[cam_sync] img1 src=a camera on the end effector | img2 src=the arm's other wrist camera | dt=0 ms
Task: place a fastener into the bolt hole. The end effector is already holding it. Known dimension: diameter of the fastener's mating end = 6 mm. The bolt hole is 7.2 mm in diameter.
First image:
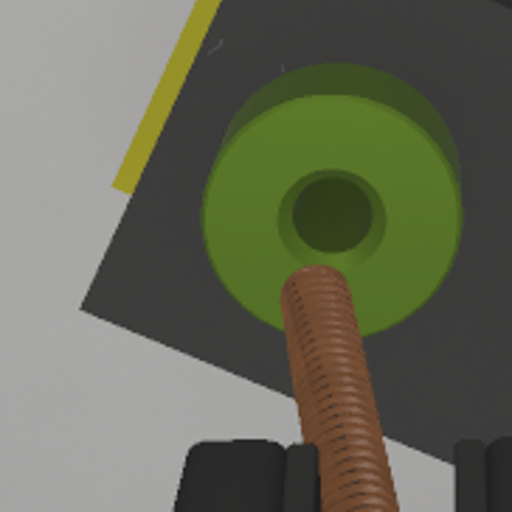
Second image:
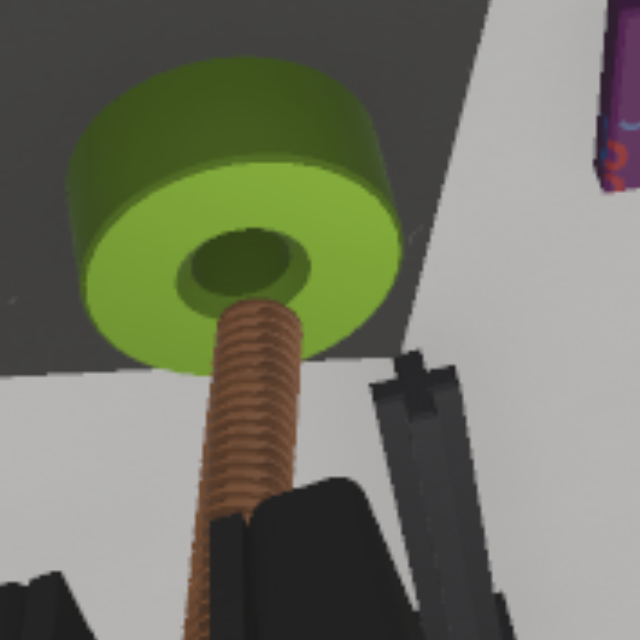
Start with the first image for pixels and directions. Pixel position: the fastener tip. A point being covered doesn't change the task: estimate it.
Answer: (314, 292)
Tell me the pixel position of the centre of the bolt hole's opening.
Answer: (331, 220)
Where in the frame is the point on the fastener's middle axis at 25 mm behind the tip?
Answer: (353, 493)
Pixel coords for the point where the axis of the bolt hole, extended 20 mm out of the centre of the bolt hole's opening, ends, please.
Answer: (316, 320)
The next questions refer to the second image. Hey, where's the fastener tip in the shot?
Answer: (259, 327)
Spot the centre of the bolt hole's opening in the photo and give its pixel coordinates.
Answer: (243, 275)
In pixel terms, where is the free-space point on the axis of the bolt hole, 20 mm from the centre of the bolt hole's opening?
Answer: (290, 503)
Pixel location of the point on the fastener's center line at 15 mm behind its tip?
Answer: (245, 493)
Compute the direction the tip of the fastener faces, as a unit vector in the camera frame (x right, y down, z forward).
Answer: [0.09, -0.73, 0.68]
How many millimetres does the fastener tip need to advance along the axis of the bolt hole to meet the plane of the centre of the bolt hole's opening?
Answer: 7.8 mm
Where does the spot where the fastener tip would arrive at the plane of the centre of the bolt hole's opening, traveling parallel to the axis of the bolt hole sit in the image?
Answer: (242, 242)
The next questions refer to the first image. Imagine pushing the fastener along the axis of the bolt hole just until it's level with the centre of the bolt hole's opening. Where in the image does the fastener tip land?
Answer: (320, 255)
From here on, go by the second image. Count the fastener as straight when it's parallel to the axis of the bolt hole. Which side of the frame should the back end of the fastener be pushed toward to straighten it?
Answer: Right
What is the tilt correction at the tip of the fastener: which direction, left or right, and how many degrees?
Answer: Left, 12°
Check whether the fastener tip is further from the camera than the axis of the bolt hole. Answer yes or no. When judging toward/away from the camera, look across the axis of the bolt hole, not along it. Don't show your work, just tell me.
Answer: No
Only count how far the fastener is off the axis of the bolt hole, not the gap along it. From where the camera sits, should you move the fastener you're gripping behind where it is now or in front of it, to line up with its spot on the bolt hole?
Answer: Behind
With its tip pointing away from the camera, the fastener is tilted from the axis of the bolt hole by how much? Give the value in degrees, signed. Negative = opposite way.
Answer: +7
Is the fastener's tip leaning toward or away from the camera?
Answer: It's leaning away from the camera.
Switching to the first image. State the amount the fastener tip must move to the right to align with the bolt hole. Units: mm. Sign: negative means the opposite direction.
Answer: +0.5
